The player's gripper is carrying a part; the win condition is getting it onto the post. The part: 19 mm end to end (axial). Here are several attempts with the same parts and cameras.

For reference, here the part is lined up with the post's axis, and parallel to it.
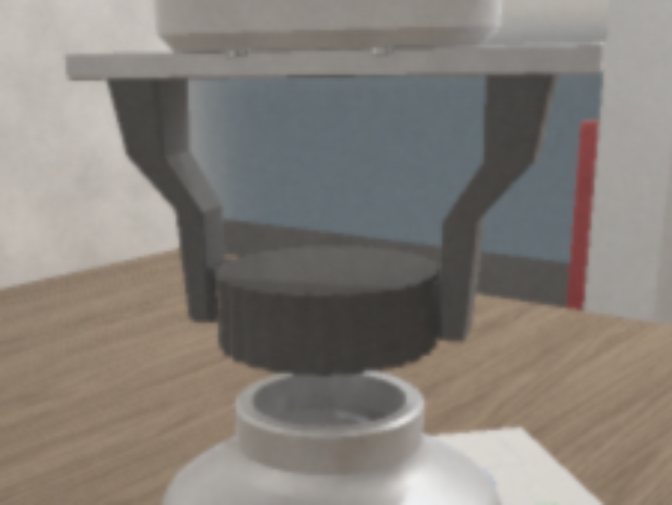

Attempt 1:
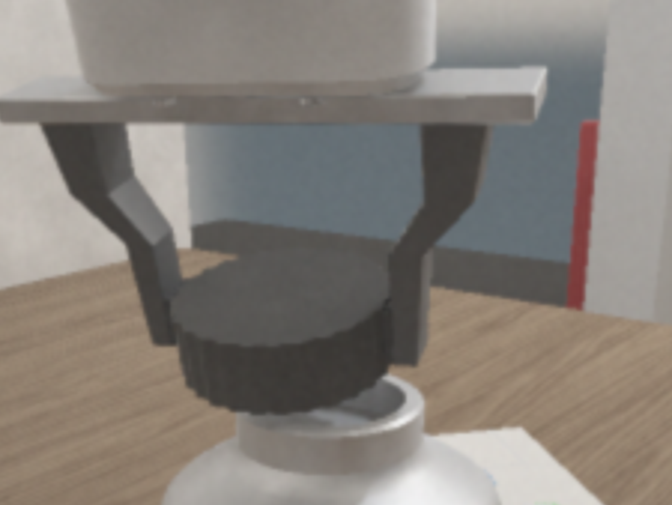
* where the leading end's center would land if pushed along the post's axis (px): (290, 393)
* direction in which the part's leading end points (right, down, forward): [0.09, 0.85, 0.53]

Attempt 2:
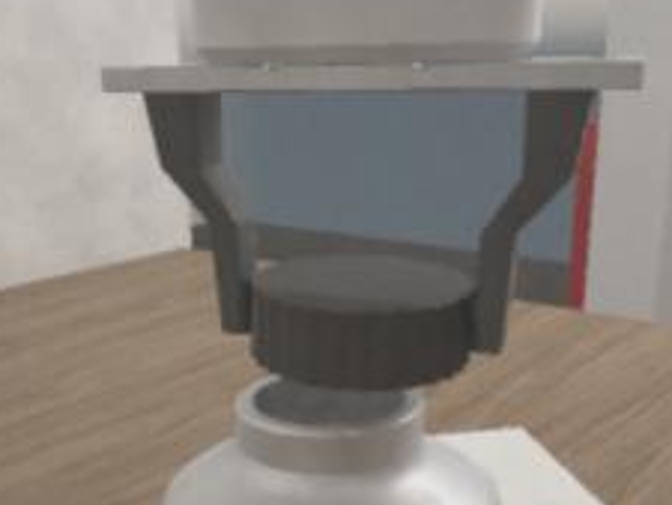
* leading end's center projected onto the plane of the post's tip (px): (360, 397)
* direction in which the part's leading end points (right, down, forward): [-0.01, 0.93, 0.37]

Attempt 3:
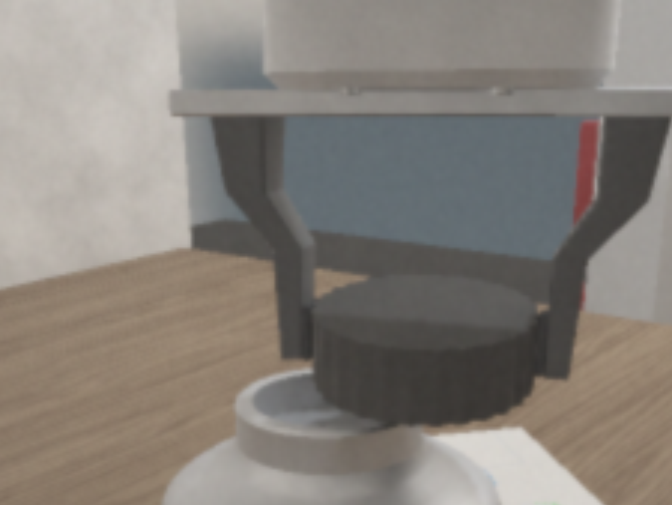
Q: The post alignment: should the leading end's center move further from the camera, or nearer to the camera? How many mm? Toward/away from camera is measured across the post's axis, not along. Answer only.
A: further, 2.7 mm
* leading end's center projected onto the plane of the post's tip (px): (421, 401)
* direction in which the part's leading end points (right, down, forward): [0.02, 0.91, 0.42]

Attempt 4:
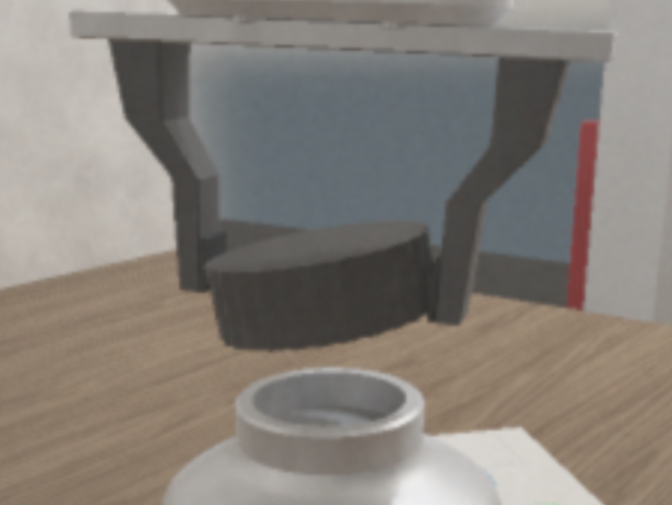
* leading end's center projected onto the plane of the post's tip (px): (329, 396)
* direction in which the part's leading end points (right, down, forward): [0.17, 0.94, 0.30]
